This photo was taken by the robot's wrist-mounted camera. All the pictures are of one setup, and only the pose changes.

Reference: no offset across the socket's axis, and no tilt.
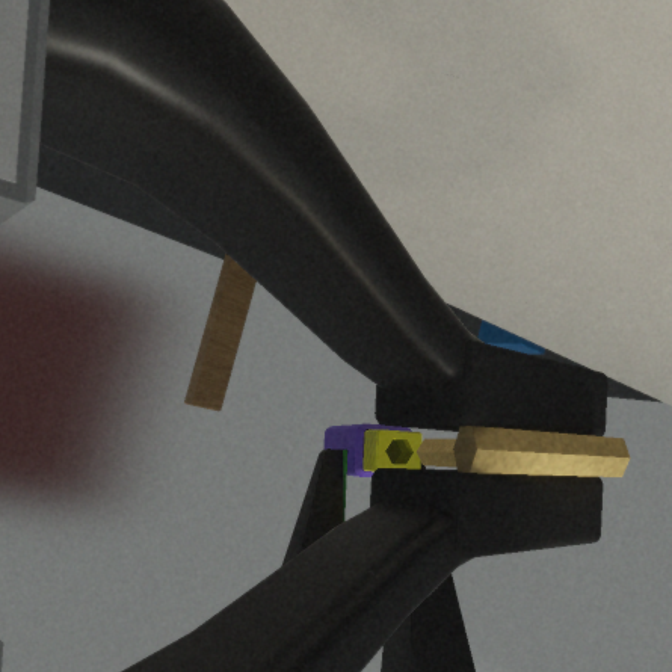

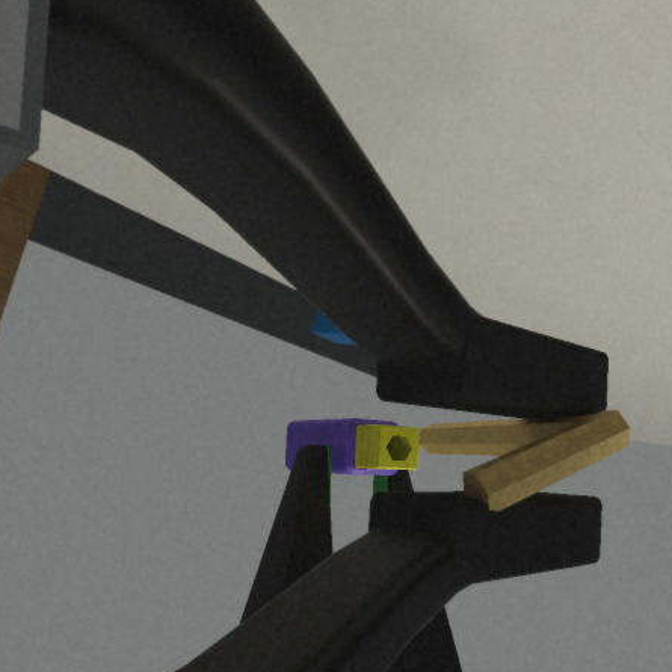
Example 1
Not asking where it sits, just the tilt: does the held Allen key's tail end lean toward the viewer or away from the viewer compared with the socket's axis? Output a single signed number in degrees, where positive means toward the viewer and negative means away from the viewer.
14

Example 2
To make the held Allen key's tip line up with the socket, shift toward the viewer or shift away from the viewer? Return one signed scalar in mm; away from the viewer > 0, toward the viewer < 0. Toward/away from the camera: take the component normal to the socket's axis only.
0.7

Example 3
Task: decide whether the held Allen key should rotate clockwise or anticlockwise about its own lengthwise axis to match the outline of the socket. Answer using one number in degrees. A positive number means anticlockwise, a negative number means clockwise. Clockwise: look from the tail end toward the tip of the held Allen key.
-24

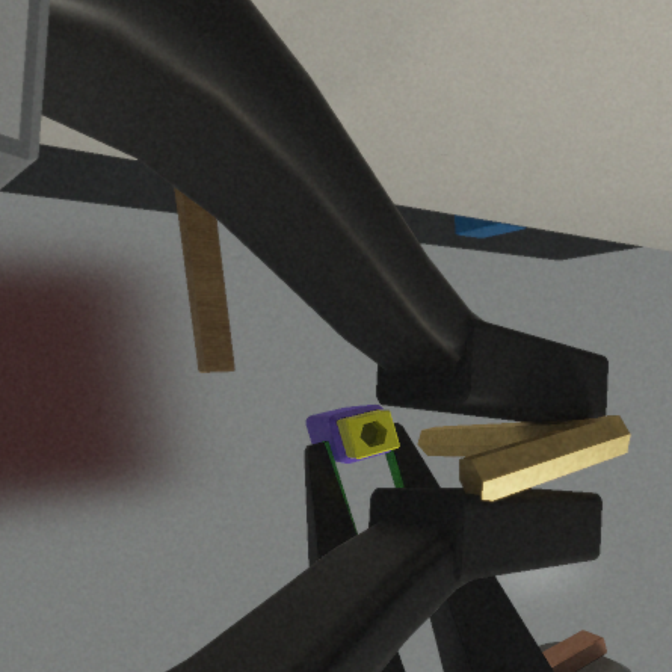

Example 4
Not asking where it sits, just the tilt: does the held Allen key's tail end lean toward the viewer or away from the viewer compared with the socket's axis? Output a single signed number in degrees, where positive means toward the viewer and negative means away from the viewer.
-2

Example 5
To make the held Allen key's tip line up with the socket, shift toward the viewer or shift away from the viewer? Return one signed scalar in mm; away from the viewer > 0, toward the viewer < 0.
-4.0

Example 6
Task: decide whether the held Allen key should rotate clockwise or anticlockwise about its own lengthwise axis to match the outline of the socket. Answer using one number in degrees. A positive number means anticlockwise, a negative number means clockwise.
1
